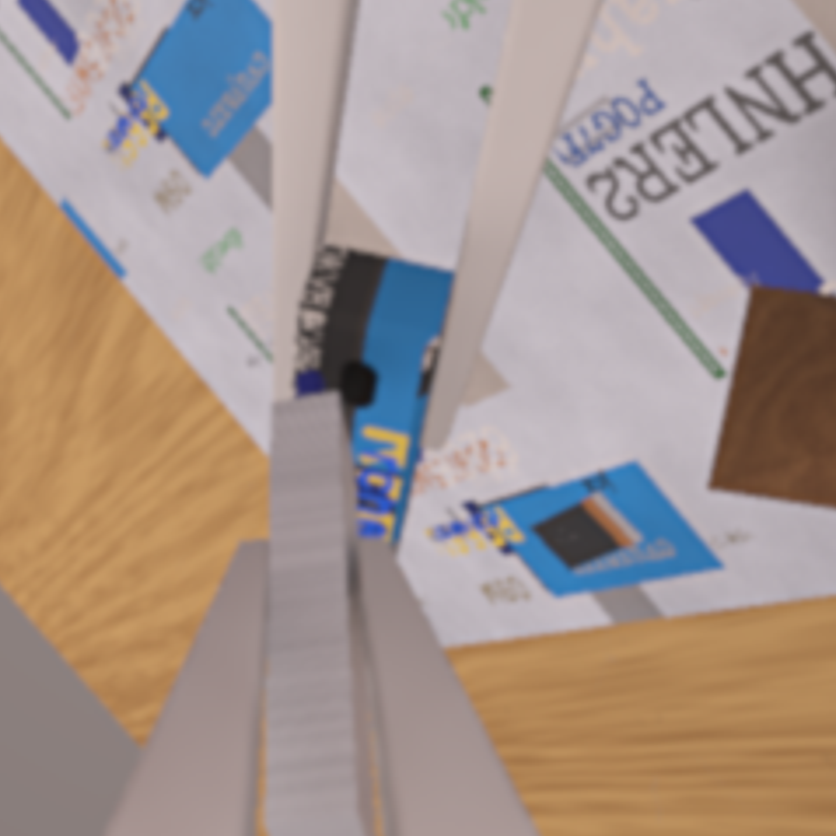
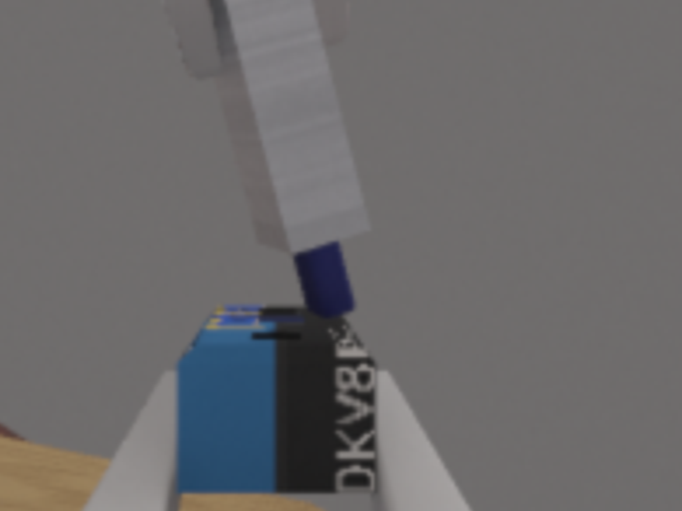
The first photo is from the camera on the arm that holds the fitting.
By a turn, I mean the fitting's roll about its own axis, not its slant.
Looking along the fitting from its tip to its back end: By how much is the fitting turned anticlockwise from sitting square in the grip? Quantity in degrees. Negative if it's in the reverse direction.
-10

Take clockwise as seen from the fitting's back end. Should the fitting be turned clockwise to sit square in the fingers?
Yes

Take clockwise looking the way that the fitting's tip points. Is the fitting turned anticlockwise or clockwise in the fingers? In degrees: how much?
Anticlockwise, 10 deg
